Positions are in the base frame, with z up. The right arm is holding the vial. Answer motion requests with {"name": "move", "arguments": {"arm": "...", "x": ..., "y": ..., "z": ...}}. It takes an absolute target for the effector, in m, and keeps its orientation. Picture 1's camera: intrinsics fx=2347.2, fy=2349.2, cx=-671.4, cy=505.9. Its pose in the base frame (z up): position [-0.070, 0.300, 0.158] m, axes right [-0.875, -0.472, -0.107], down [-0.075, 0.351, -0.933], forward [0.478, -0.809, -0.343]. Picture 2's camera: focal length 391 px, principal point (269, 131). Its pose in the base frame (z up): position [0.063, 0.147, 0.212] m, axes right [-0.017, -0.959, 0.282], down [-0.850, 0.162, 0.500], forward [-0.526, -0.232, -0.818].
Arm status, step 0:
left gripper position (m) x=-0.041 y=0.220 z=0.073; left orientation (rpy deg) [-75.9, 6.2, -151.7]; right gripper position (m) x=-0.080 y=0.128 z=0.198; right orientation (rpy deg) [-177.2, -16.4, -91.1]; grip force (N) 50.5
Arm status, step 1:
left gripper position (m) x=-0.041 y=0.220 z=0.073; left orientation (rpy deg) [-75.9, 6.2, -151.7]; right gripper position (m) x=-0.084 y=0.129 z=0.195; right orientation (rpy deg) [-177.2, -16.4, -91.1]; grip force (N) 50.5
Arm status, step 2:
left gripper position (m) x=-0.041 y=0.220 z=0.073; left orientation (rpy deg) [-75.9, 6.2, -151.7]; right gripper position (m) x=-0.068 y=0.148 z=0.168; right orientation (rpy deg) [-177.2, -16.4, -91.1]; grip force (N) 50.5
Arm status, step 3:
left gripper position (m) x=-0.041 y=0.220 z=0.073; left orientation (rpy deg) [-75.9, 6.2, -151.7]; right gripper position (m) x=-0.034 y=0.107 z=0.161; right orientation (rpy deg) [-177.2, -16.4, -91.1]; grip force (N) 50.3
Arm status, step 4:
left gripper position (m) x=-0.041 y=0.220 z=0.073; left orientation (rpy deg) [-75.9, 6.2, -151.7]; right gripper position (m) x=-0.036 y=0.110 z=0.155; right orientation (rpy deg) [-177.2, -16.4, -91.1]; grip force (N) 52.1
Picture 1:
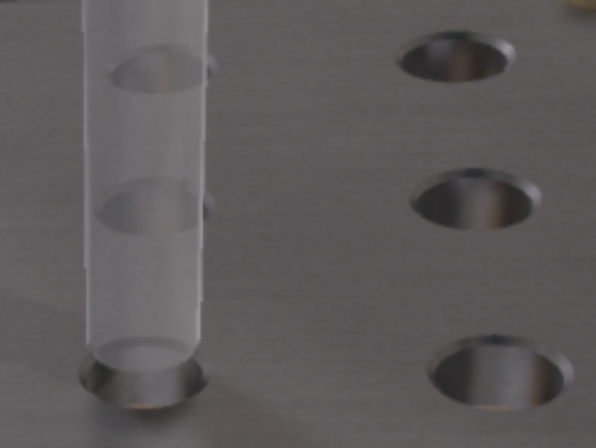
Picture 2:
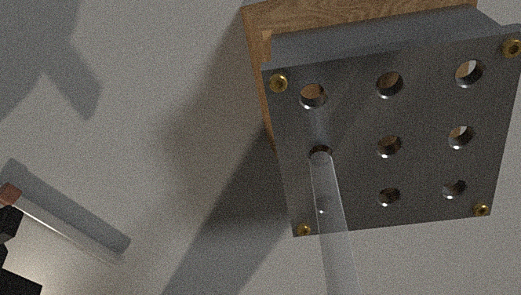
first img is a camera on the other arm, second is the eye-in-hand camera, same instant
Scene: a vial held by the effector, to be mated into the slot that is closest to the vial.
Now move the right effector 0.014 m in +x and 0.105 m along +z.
{"name": "move", "arguments": {"arm": "right", "x": -0.022, "y": 0.110, "z": 0.260}}
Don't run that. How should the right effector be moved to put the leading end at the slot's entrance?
{"name": "move", "arguments": {"arm": "right", "x": -0.036, "y": 0.109, "z": 0.152}}
